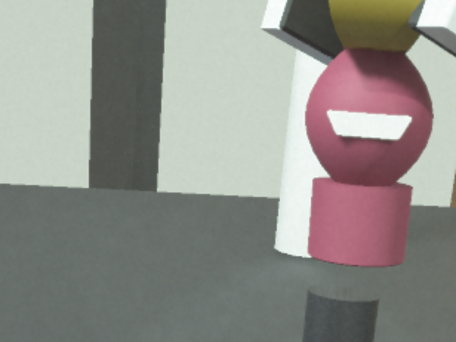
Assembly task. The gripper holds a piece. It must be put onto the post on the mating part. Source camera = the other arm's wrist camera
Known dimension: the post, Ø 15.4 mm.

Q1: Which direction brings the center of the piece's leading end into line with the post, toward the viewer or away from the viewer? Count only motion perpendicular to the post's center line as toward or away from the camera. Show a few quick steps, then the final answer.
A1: Bottom at (355, 257), post at (343, 292)
Gap along the axis ≈ 9.1 mm
Pushed straight on, it lands at (350, 301)
Its miss has a component of 8.0 px toward the viewer
Scale that way ≈ 1.01 px/mm
Offset = 8.0 / 1.01 = 7.9 mm
=> away
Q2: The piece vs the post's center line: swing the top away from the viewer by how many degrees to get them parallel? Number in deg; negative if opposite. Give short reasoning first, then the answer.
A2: If it were straight, the piece would be seen about 81° from end-on
It's seen about 79° from end-on
Its top leans 81 - 79 = 2° toward the viewer, so its bottom points away from the viewer
=> 2
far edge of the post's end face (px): (344, 285)
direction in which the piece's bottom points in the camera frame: [-0.07, 0.94, 0.33]
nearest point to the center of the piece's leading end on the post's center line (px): (348, 250)
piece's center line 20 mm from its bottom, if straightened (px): (368, 153)
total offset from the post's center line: 8.0 mm
